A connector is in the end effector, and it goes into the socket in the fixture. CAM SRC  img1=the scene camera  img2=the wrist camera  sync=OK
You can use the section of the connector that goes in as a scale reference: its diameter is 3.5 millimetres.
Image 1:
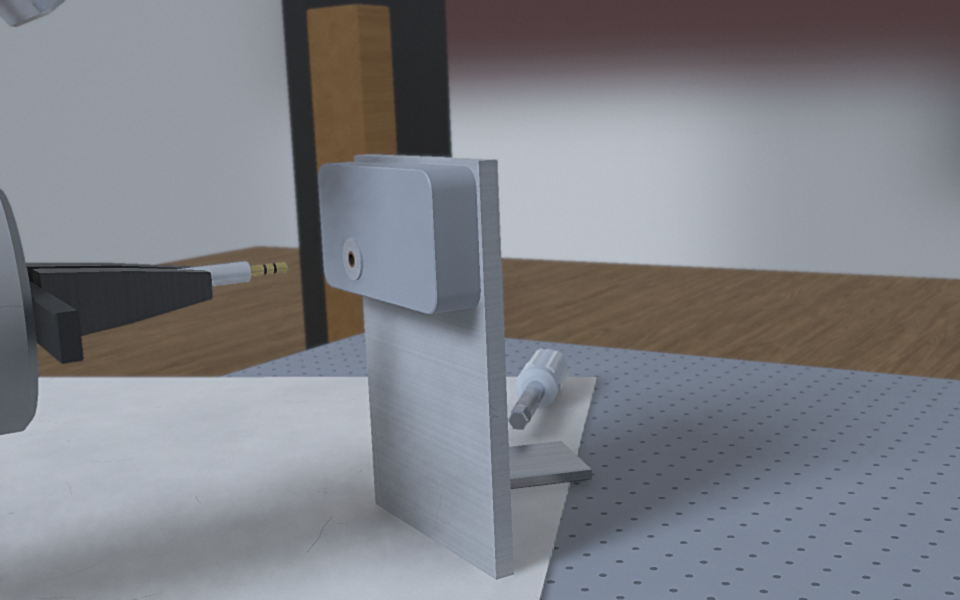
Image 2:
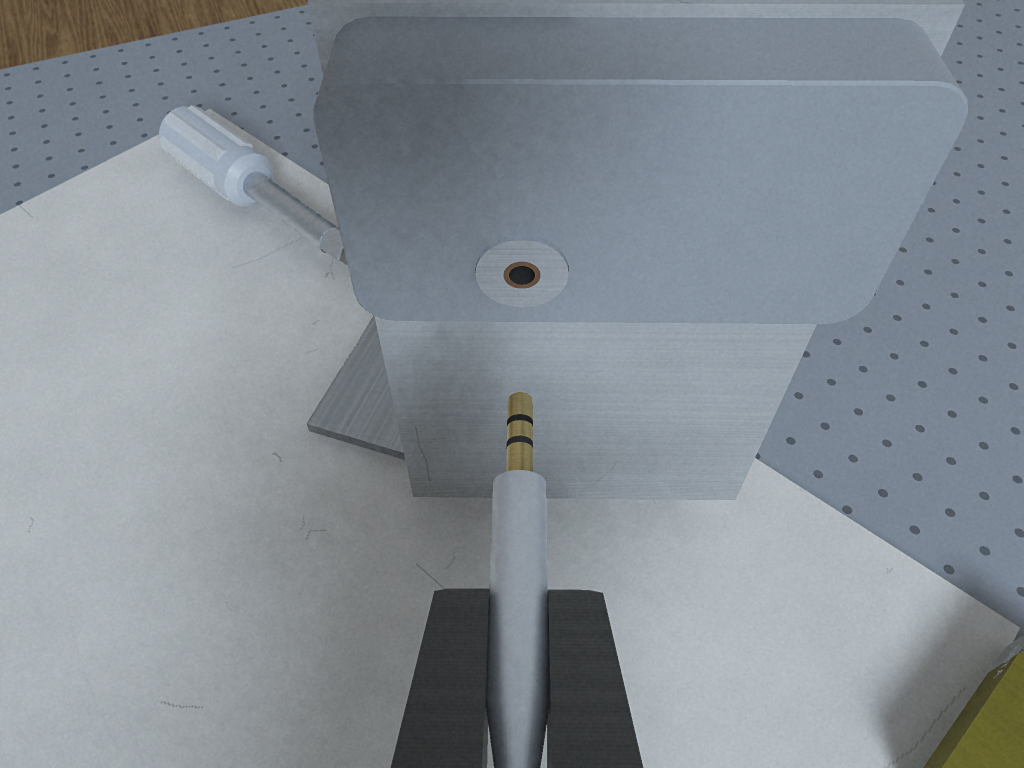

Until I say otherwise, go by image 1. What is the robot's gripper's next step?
It's lined up and straight, so push it straight in.
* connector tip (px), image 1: [286, 266]
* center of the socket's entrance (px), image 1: [351, 259]
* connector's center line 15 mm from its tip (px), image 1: [244, 271]
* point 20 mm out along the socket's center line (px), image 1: [298, 265]
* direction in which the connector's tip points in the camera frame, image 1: [0.85, -0.13, 0.51]
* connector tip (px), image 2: [520, 397]
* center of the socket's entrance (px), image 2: [521, 275]
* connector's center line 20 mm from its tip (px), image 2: [519, 525]
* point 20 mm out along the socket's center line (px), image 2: [521, 373]
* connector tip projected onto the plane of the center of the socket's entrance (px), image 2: [521, 275]
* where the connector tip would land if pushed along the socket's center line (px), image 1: [351, 259]
